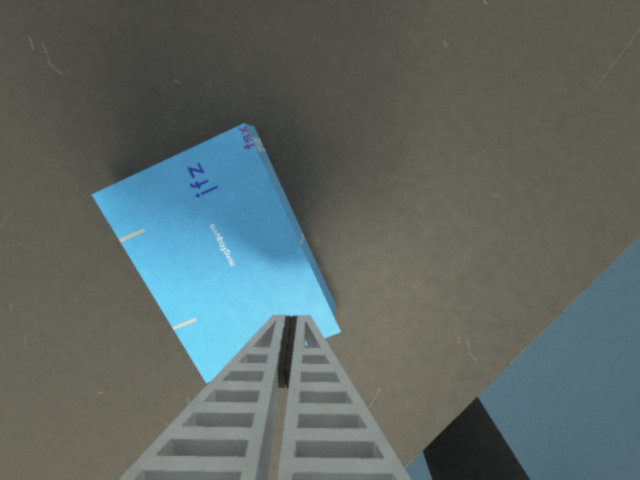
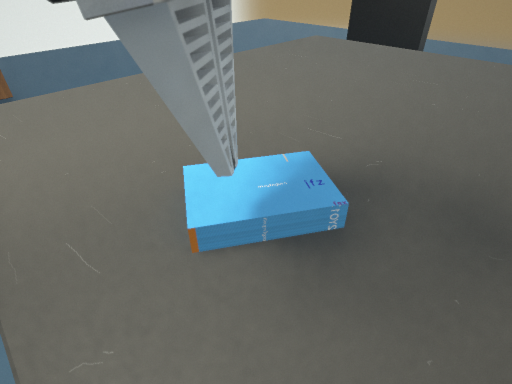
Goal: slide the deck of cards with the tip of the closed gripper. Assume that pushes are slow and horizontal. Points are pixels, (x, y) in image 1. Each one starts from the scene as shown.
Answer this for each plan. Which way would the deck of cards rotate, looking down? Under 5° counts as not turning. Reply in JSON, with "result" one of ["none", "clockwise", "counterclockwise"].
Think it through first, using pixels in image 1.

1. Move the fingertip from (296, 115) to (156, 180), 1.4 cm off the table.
Center of mass: (229, 259)
Looking along the push, its line passes 4.5 cm right of the center of mass.
Pushing on the right turns it counterclockwise.
Answer: {"result": "counterclockwise"}

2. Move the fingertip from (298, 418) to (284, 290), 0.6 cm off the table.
Center of mass: (229, 259)
Looking along the push, its line passes 2.4 cm right of the center of mass.
Pushing on the right turns it counterclockwise.
Answer: {"result": "counterclockwise"}
